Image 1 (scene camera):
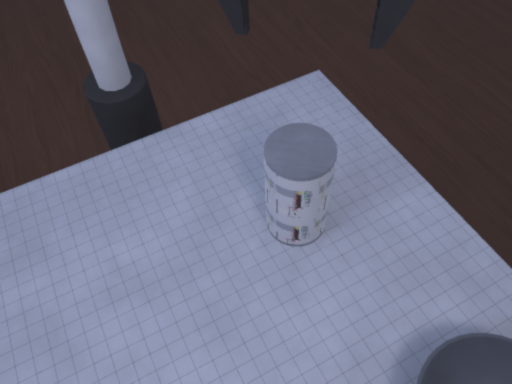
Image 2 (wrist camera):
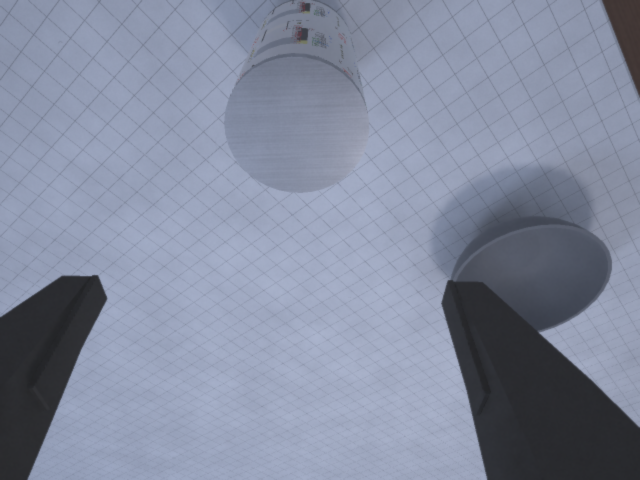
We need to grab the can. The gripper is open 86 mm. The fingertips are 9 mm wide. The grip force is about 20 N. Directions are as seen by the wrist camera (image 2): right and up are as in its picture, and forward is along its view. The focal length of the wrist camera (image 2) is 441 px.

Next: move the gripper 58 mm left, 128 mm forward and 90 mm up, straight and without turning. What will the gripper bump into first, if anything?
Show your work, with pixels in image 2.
Path of the gripper's tip: [274, 288] to [191, 97]
Height above the table: 231 mm to 75 mm
After 117 mm, a finger hits the can at [302, 138].
Answer: The can

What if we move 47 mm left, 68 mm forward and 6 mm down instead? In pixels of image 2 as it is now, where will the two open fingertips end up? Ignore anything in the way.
[71, 282] and [282, 285]

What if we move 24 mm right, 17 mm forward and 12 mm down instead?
[213, 320] and [508, 324]
